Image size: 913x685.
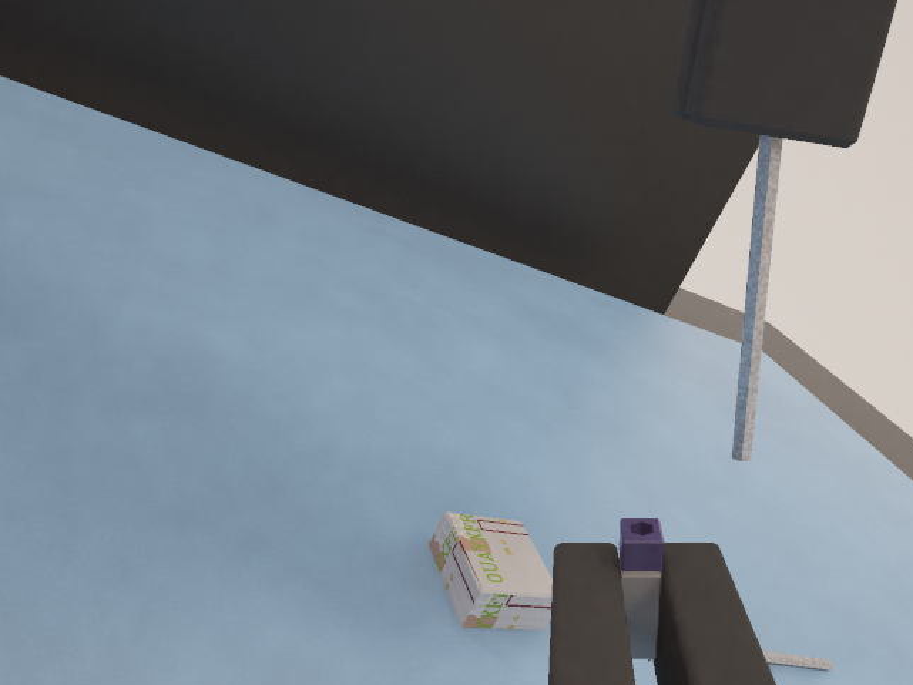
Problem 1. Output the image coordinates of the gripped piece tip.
(741,458)
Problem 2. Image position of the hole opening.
(641,528)
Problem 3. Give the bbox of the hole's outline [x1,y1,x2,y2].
[630, 522, 653, 535]
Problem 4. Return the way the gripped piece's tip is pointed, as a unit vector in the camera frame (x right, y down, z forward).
[0.00, 0.91, 0.40]
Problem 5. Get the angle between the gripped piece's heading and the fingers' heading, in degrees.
8.8°
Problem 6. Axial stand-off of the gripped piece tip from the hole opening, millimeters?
2.1 mm
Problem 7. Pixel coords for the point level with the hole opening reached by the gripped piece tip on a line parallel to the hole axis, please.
(739,468)
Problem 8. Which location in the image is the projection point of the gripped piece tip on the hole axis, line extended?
(642,517)
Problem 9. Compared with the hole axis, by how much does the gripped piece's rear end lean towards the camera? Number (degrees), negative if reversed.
-3.6
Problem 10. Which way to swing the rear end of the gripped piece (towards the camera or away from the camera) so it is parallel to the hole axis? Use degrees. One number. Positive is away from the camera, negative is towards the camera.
-3.6
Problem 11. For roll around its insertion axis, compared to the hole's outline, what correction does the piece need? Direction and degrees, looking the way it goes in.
Counterclockwise 9.6°
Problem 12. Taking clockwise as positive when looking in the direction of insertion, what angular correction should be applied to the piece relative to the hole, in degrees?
-9.6°
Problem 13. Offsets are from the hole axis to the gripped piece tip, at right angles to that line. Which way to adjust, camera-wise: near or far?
Near.
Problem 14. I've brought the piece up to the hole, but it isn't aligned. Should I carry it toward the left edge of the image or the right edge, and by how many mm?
The left edge, 14.8 mm
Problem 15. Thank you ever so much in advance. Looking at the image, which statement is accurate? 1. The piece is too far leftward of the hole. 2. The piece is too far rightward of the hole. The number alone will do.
2
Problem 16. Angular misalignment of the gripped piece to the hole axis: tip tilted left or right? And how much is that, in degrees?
Right, 0.9°
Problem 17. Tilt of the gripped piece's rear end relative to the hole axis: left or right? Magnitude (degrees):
Left, 0.9°
